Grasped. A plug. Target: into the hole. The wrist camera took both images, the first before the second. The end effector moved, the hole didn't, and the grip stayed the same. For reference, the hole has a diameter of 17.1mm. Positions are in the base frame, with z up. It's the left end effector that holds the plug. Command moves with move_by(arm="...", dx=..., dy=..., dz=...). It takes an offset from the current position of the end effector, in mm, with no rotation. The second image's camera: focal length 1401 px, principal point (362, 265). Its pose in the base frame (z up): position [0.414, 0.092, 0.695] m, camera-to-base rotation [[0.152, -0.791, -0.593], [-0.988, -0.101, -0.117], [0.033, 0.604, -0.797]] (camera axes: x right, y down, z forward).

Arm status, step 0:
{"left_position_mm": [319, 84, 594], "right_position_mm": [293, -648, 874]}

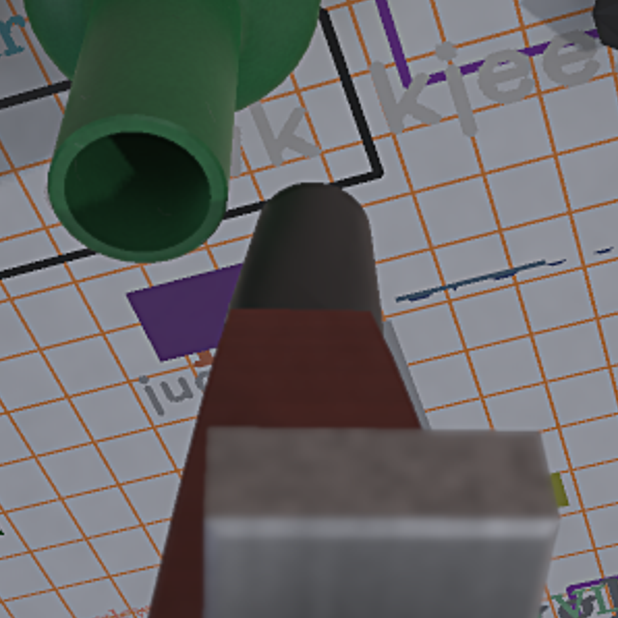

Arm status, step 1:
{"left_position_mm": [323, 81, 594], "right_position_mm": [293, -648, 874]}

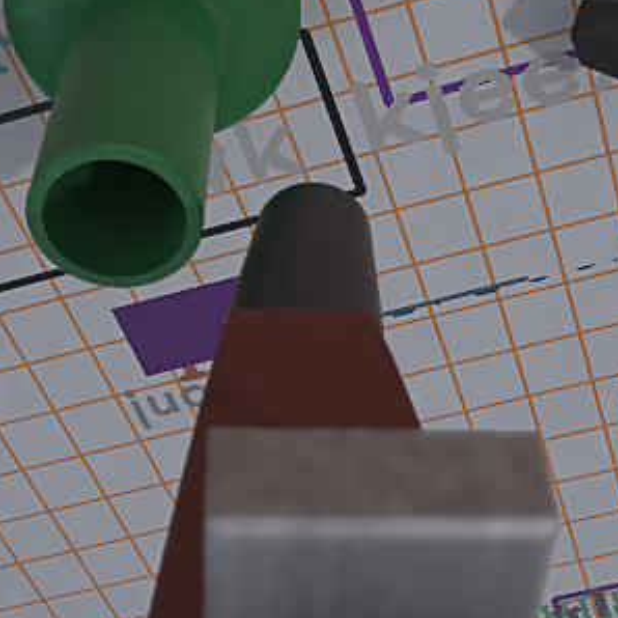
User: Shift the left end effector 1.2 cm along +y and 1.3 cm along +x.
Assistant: move_by(arm="left", dx=13, dy=12, dz=0)
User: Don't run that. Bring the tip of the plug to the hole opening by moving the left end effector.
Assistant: move_by(arm="left", dx=-2, dy=24, dz=-1)
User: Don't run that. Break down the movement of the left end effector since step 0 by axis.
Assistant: [4, -3, 0]
